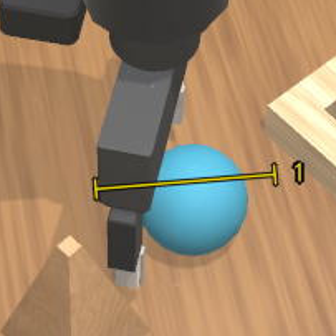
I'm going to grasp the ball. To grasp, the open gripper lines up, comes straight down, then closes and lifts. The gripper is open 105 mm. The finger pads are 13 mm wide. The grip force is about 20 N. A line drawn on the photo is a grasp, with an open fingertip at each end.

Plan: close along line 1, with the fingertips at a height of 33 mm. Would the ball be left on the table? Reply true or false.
false
